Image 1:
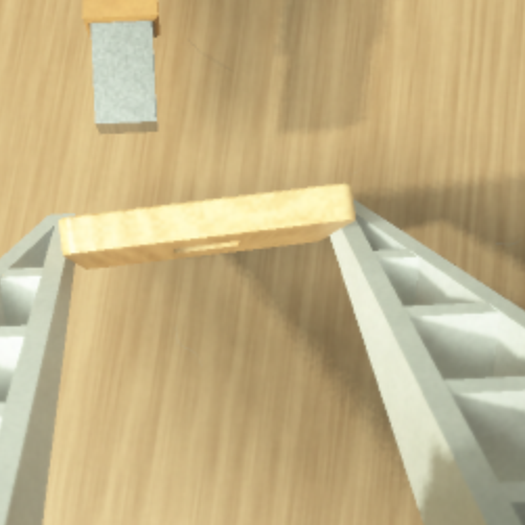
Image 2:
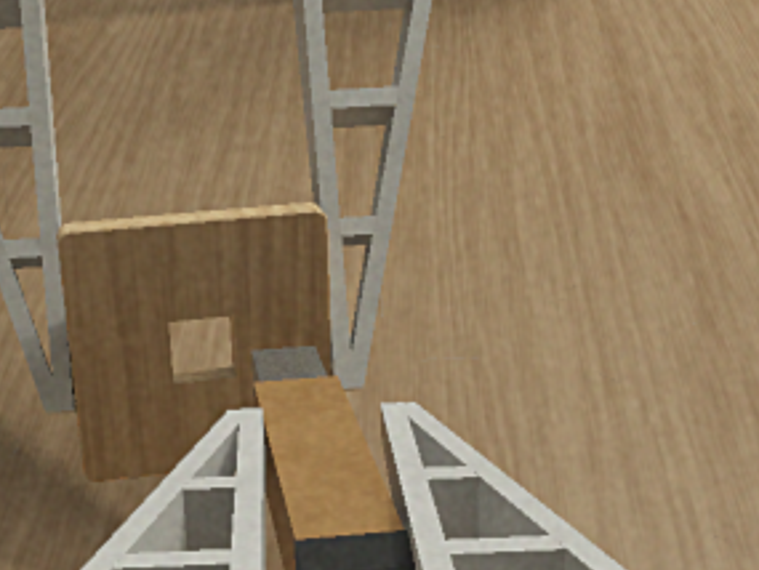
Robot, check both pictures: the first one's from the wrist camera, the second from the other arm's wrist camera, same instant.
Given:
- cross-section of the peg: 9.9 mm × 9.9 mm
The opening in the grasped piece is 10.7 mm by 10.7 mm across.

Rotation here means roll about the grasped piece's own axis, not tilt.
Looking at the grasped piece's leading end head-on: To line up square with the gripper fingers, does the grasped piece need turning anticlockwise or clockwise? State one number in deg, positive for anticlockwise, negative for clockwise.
-0.2
